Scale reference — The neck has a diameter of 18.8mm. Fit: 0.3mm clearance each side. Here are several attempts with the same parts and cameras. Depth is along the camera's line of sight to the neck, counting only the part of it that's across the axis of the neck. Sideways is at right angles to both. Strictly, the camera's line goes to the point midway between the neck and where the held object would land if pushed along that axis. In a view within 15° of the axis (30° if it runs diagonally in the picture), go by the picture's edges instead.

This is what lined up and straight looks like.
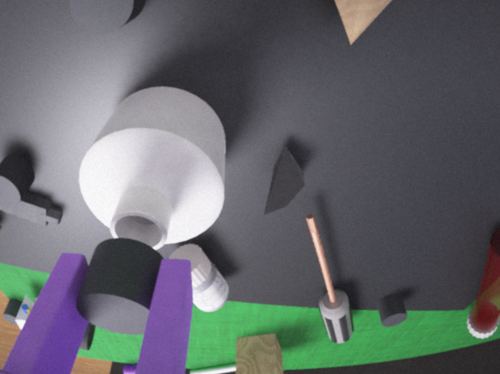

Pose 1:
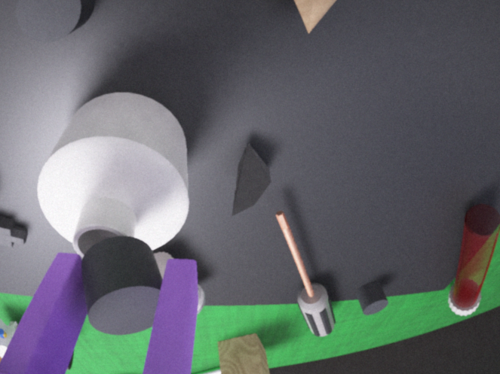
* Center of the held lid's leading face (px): (117, 262)
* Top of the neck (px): (102, 247)
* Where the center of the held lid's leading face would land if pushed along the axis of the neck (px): (119, 251)

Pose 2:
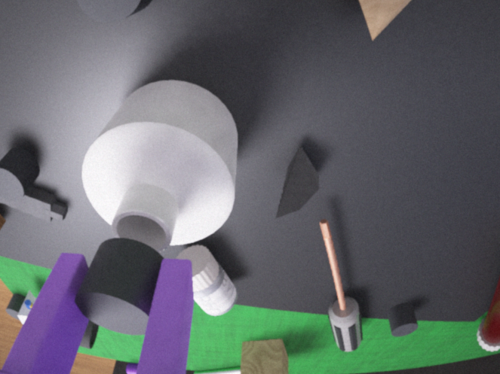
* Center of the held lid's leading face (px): (133, 262)
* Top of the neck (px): (140, 233)
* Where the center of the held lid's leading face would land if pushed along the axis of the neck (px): (139, 242)

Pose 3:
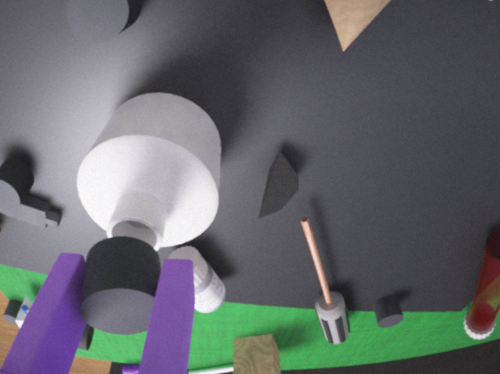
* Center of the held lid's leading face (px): (123, 262)
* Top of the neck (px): (134, 237)
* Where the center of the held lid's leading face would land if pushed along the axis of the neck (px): (132, 231)

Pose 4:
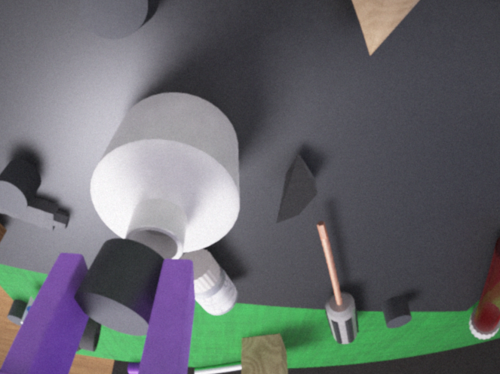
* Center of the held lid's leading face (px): (136, 262)
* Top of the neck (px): (153, 246)
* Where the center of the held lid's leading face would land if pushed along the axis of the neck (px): (141, 240)

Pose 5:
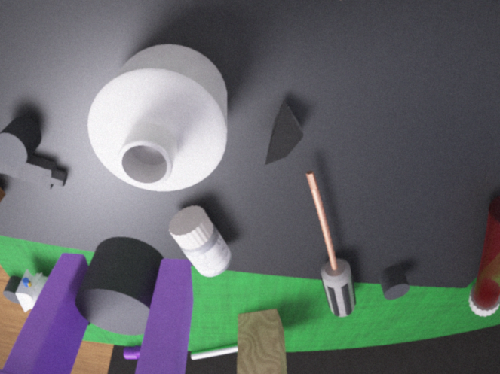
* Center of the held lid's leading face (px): (130, 262)
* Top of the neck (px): (144, 165)
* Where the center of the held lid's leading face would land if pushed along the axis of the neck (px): (148, 197)

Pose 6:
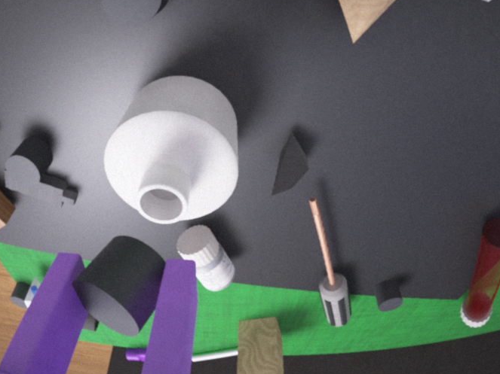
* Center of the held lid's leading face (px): (140, 264)
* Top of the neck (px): (161, 205)
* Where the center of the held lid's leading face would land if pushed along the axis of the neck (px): (156, 202)

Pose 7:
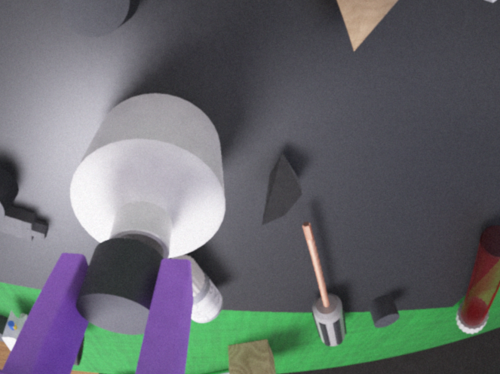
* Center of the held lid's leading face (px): (129, 262)
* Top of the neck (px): (138, 251)
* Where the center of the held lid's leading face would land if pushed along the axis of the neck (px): (131, 253)
